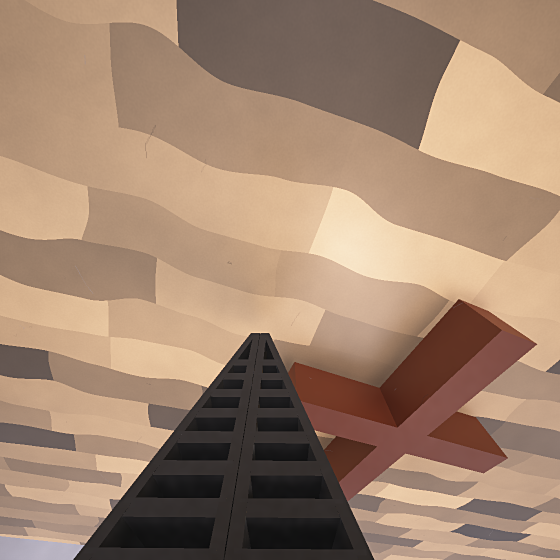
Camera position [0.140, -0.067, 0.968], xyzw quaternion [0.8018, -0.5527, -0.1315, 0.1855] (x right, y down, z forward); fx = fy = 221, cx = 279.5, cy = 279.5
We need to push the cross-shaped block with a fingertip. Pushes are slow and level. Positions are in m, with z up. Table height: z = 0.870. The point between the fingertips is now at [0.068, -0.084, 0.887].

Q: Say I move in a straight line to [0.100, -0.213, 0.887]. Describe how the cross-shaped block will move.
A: It slides, and turns clockwise by about 30° (seen from above).

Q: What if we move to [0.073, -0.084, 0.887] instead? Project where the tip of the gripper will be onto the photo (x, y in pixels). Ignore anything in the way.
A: [264, 334]

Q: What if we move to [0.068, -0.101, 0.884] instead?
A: [292, 348]

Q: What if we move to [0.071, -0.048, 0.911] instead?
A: [158, 357]
